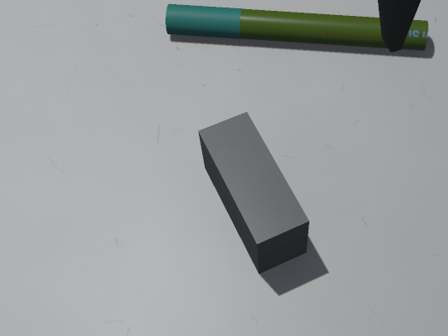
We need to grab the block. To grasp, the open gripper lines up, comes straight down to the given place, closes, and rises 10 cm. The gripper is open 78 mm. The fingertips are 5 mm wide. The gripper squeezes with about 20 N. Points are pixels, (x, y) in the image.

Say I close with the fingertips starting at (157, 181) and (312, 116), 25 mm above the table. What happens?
It's held firmly, and lifts cleanly.
